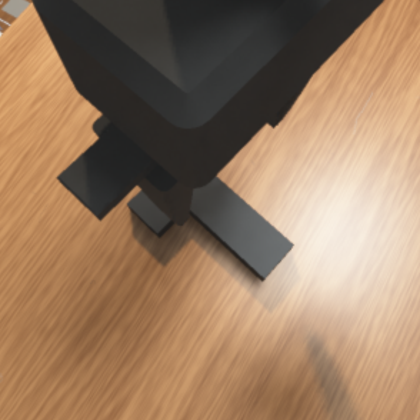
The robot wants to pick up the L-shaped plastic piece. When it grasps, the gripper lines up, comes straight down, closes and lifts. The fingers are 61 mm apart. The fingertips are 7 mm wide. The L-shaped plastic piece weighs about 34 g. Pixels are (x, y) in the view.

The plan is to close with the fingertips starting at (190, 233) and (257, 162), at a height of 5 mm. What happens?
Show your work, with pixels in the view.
Way in: clear.
The fingers overlap it by 8 mm from their tips.
Width at the pads: 25 mm
Once gripped, the pads press on it head-on.
Weight: about 34 g
Center of mass: (208, 211), 5 mm horizontally from the middle of where it's gripped
The pads can hold that.
Answer: It's held firmly, and lifts cleanly.
